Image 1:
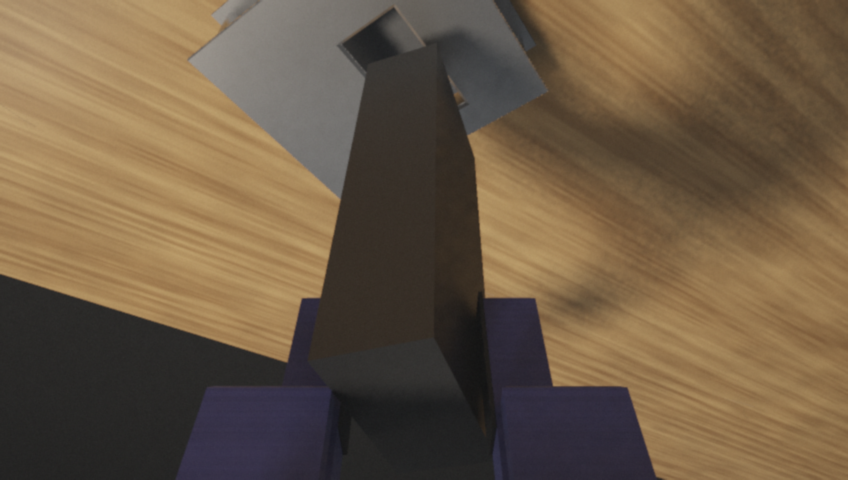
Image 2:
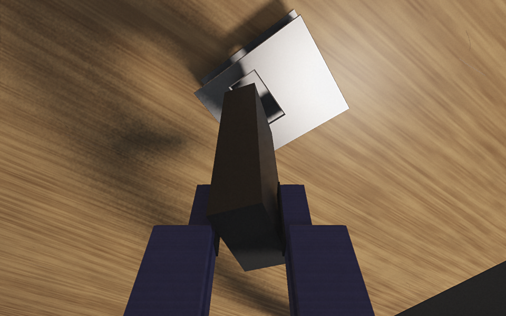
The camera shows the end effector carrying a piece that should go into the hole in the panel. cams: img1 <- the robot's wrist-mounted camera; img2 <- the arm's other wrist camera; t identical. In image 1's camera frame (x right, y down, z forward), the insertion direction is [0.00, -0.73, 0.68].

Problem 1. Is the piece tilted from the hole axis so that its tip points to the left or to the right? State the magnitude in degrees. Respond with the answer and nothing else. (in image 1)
1.5° right
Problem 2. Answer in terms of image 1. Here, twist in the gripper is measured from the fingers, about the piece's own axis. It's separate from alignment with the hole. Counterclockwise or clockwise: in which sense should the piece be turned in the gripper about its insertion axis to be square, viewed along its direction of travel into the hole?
Clockwise
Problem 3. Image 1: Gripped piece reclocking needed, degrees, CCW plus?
-18.5°
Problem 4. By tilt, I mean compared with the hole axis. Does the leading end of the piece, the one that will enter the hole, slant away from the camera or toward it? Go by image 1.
away
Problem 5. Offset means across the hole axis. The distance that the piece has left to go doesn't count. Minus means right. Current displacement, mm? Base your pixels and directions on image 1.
-6.2 mm
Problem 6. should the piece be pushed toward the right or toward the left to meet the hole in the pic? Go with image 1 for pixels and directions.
toward the left
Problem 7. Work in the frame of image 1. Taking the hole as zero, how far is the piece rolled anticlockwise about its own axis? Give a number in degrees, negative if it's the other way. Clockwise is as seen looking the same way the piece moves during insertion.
-16.4
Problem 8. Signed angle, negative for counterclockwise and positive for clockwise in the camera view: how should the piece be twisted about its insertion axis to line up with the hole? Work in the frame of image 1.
-16.4°
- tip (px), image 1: (424, 113)
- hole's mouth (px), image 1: (405, 75)
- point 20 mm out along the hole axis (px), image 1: (404, 110)
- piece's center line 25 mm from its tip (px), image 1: (422, 161)
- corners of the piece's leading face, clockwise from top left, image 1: (368, 64), (436, 42), (474, 157), (414, 173)
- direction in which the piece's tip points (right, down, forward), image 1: [0.02, -0.68, 0.73]
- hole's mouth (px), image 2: (258, 101)
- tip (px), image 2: (249, 113)
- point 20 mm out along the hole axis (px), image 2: (258, 112)
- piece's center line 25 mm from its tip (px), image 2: (250, 133)
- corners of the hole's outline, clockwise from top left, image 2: (230, 87), (254, 70), (284, 114), (261, 128)
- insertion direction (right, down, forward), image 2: [0.00, -0.57, 0.82]
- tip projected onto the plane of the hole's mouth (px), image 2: (249, 101)
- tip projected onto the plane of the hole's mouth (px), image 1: (424, 75)
